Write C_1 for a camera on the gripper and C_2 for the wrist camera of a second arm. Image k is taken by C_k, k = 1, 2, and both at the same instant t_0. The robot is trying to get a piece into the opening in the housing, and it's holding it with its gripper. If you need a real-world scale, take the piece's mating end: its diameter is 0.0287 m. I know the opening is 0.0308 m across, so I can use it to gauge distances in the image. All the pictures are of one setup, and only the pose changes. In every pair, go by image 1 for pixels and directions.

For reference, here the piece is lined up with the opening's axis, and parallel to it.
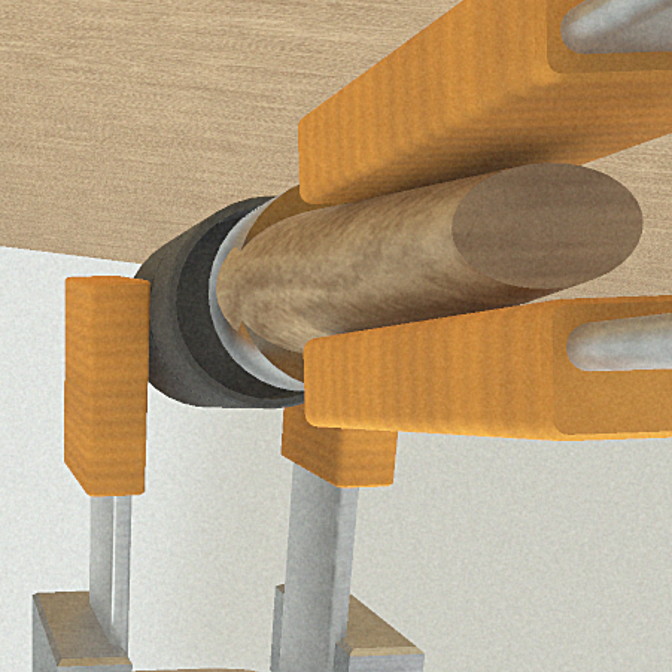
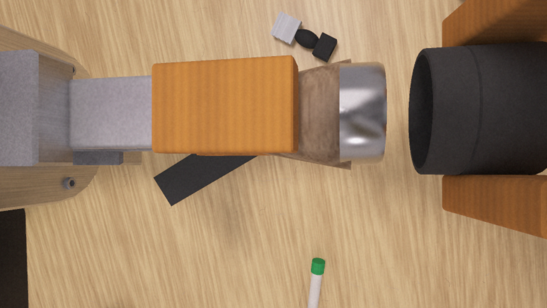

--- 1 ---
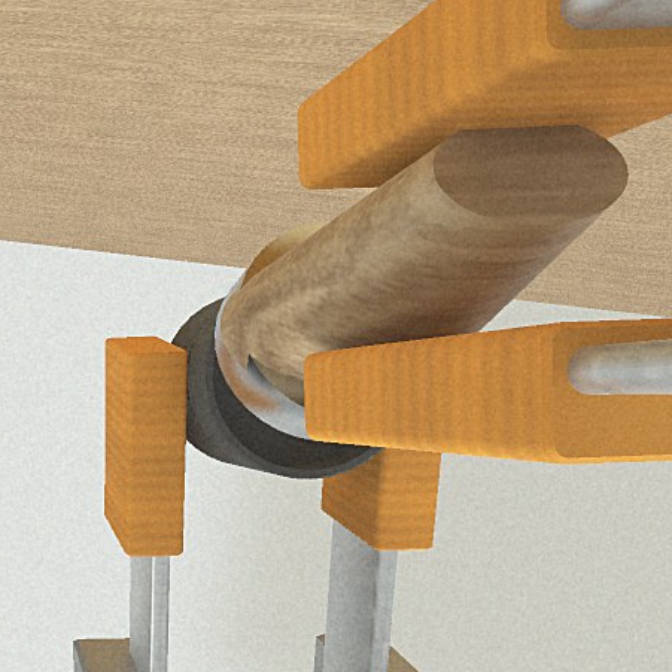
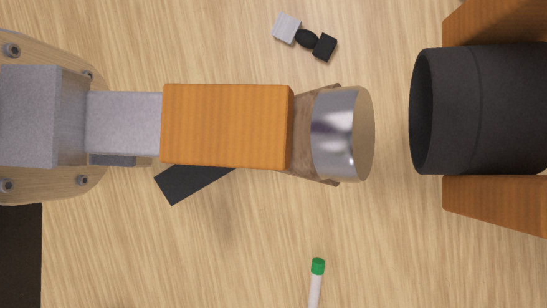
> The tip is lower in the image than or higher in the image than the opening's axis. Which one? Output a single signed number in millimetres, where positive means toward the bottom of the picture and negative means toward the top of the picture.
-4
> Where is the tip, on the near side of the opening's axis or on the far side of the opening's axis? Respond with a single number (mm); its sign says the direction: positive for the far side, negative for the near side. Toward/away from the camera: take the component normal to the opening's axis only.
-5
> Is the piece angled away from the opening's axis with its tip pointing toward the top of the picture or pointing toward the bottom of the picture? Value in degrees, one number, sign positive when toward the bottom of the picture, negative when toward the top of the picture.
17
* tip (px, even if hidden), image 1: (311, 348)

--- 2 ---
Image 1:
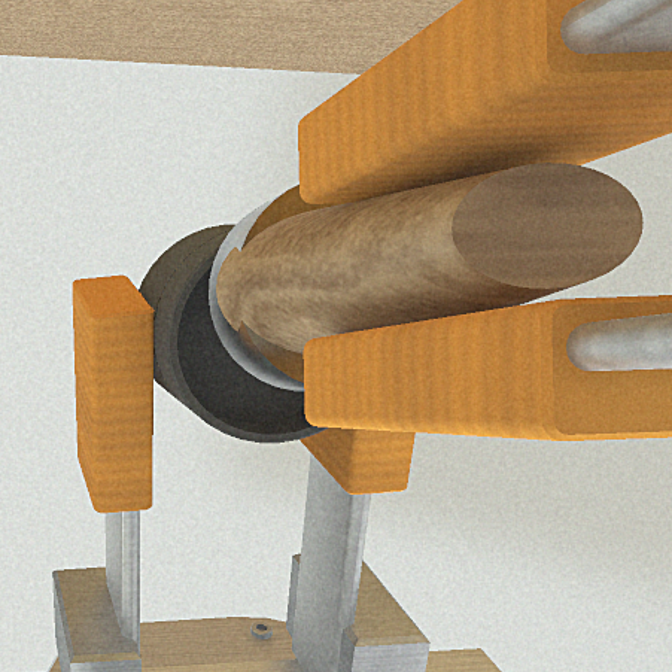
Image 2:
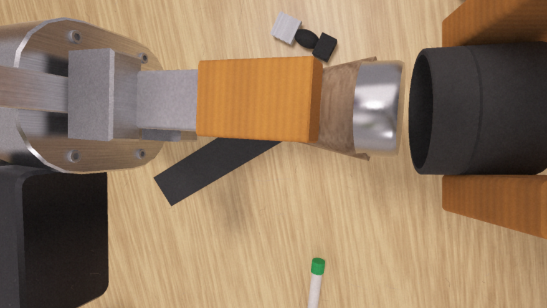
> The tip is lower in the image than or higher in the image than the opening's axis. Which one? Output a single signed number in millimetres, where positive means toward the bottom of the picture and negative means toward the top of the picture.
-7
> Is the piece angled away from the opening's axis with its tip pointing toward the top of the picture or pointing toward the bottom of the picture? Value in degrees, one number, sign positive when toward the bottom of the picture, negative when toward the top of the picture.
12
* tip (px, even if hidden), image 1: (302, 293)

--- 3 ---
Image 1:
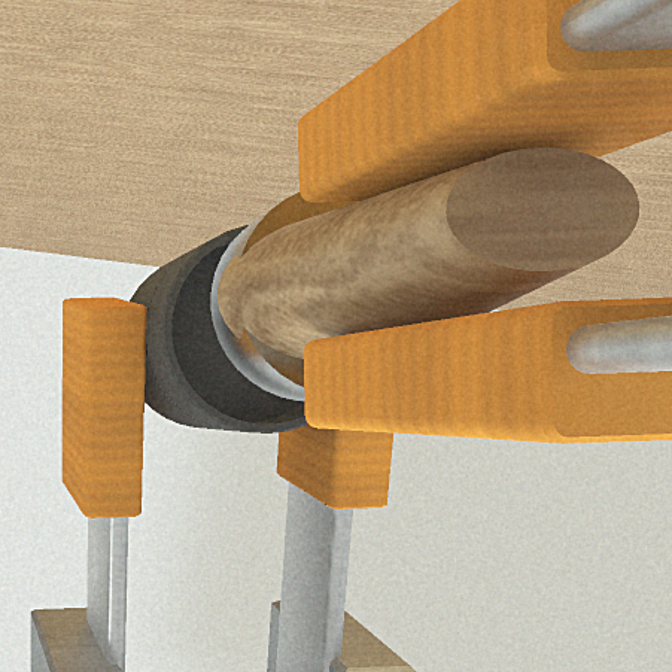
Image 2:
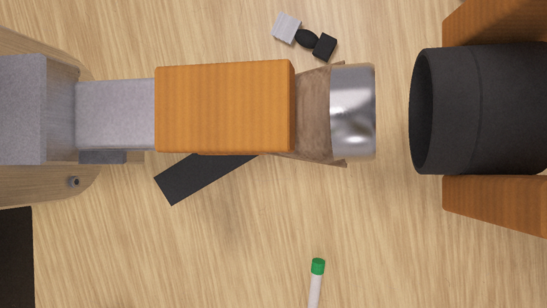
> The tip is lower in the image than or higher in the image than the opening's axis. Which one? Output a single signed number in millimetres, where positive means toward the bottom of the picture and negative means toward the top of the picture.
-2
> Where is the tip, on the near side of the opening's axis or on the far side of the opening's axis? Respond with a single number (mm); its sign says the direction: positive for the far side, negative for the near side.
1
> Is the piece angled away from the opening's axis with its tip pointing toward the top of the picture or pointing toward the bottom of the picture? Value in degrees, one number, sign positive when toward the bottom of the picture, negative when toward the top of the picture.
4
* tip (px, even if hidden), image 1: (305, 304)

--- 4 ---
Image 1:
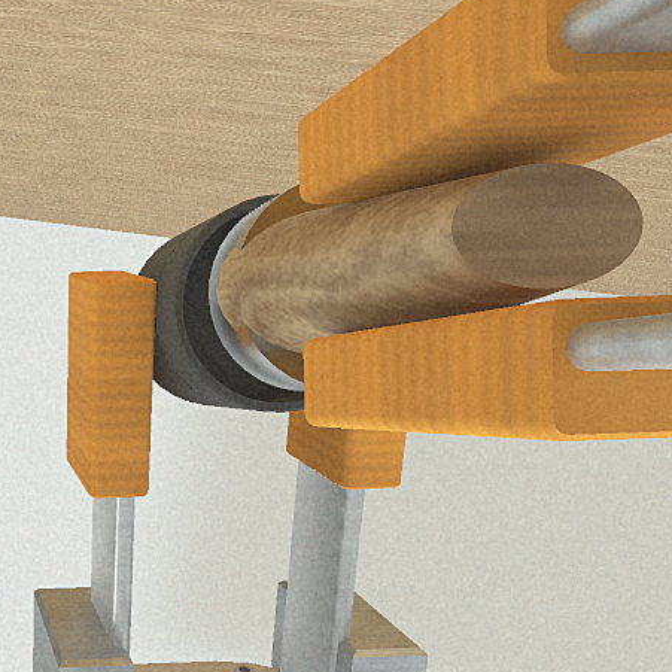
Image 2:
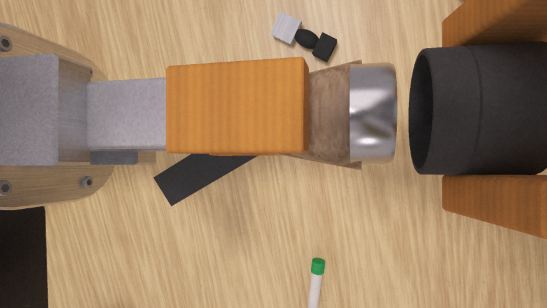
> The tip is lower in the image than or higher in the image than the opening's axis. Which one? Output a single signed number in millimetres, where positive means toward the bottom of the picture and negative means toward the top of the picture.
-1
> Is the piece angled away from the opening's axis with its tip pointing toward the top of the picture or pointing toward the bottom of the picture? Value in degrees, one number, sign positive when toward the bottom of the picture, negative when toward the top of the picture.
2
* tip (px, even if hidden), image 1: (302, 293)

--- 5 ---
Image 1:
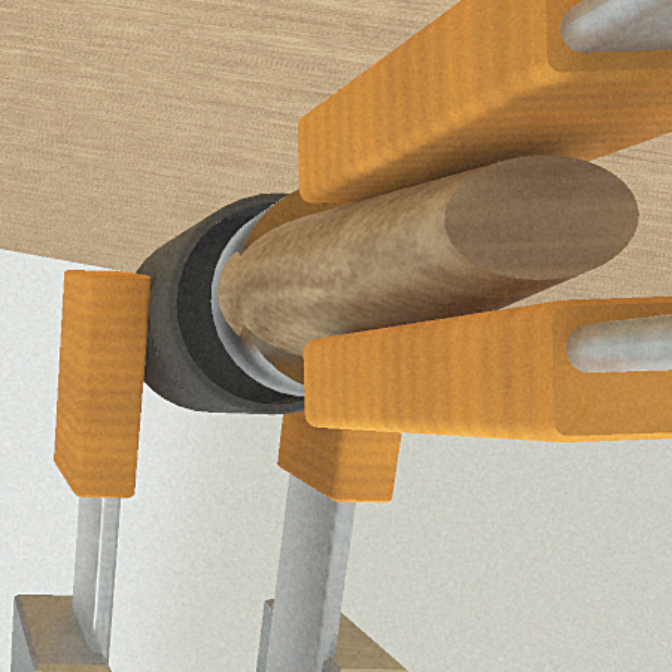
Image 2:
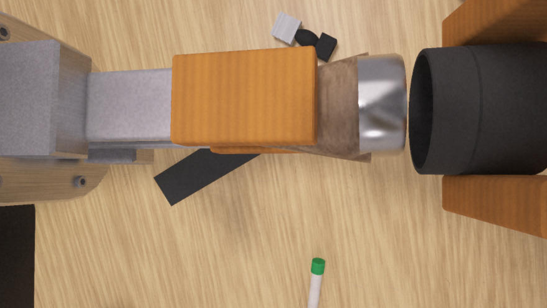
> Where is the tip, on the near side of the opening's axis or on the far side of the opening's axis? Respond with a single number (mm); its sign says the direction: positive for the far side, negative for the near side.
2
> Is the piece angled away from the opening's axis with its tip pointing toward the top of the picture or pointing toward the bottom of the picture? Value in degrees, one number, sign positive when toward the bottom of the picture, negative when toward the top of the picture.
2
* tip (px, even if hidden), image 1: (306, 299)
